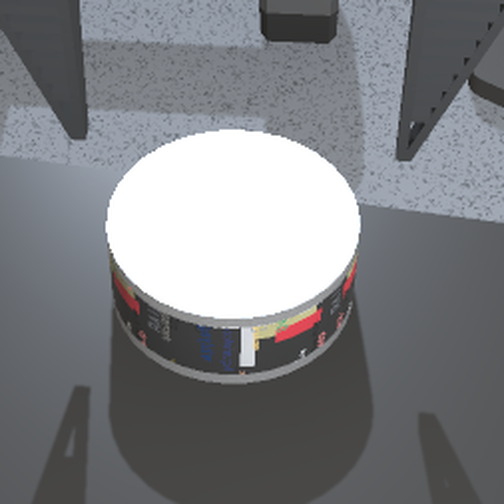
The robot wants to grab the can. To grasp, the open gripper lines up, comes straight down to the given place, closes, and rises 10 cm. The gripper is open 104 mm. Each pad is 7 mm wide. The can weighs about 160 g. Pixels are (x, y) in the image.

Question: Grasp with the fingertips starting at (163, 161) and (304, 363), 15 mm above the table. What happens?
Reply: It's held firmly, and lifts cleanly.
